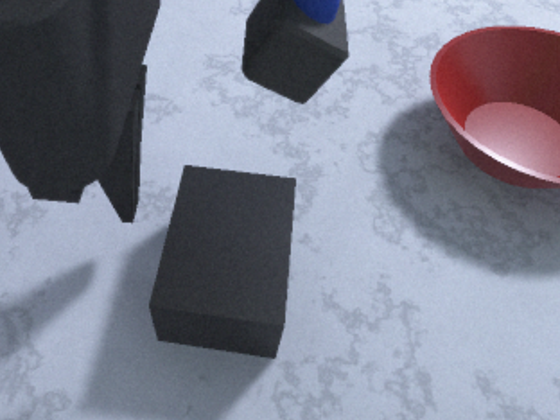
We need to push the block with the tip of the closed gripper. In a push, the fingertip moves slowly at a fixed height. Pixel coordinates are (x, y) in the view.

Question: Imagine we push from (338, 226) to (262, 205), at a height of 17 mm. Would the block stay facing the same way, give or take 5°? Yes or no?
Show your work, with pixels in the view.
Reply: In the view, it goes mostly left.
The center of mass is at (228, 258).
The push's line passes above the center of mass.
Pushing left, above the center of mass, turns it counterclockwise.
Answer: No
